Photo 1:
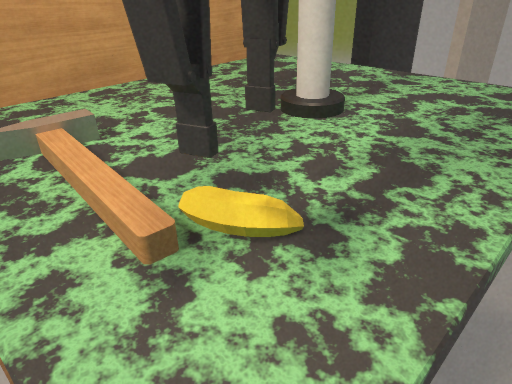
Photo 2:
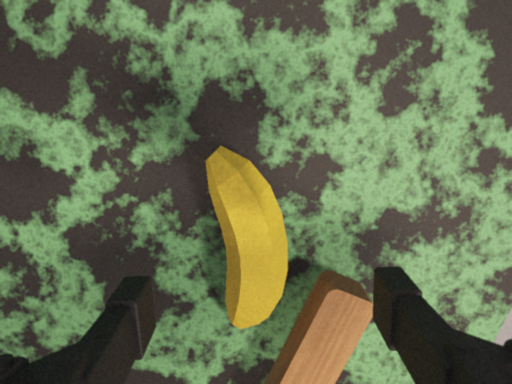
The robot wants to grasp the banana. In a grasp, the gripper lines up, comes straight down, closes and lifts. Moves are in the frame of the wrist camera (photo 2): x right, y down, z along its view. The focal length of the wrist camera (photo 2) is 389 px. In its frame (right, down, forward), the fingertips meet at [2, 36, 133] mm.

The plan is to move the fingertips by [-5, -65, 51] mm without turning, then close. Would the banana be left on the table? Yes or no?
Yes

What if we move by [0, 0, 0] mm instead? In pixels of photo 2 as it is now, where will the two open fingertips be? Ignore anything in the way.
[153, 302] and [373, 294]

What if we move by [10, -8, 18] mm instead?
[192, 267] and [385, 260]

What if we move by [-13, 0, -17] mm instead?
[97, 318] and [347, 309]

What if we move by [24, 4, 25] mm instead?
[228, 294] and [412, 288]
